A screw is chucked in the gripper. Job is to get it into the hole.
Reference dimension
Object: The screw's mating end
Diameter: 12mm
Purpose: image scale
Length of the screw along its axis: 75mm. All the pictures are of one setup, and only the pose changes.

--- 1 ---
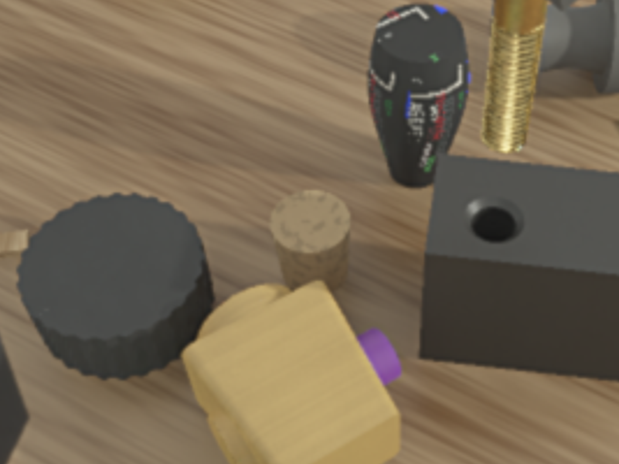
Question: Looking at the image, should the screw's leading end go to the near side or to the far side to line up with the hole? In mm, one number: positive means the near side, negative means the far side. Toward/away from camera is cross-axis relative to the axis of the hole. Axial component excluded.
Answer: 4.0
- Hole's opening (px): (494, 219)
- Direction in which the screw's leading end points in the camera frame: [-0.03, 0.57, 0.82]

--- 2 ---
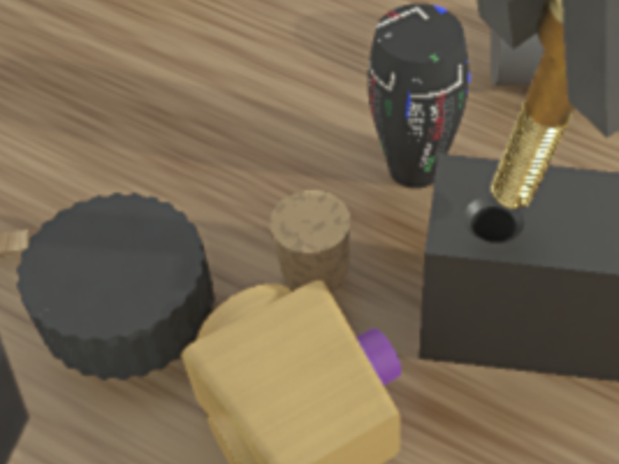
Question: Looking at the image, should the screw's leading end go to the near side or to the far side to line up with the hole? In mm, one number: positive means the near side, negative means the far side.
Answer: 2.9
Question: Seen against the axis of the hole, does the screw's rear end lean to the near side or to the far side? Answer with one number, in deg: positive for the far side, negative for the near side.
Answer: -9
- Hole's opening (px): (494, 219)
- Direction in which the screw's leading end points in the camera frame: [-0.14, 0.41, 0.90]

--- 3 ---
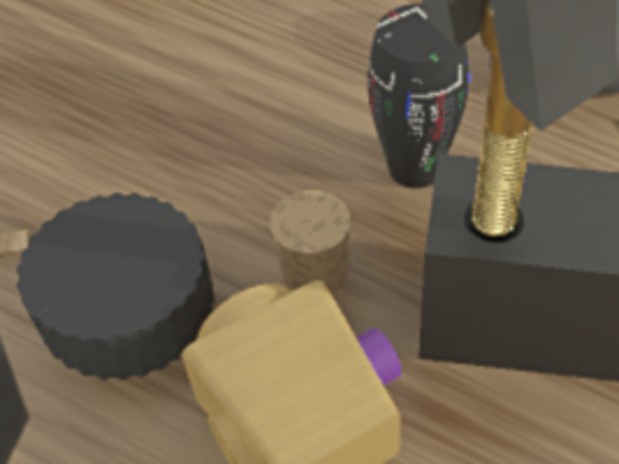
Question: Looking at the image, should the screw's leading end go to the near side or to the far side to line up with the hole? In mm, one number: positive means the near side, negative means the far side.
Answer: 0.0
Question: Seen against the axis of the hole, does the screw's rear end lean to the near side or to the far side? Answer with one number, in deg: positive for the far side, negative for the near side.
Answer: 0
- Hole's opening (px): (494, 219)
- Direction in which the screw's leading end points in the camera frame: [-0.04, 0.57, 0.82]

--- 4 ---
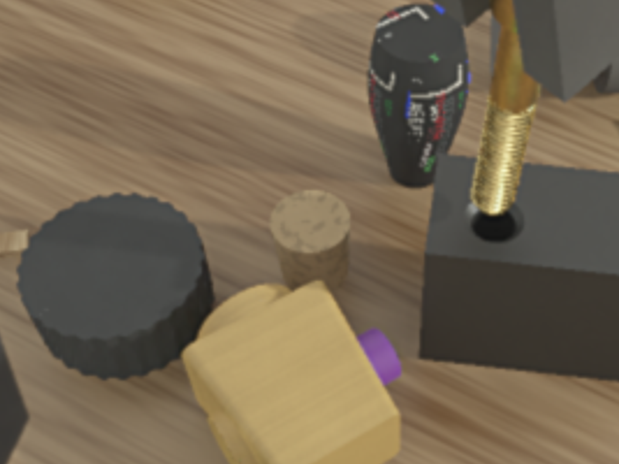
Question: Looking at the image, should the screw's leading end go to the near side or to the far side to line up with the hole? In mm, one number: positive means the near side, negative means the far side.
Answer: 1.5
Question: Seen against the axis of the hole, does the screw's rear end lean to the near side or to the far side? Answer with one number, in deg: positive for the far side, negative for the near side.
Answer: 0
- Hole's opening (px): (494, 219)
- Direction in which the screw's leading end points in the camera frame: [-0.08, 0.56, 0.83]
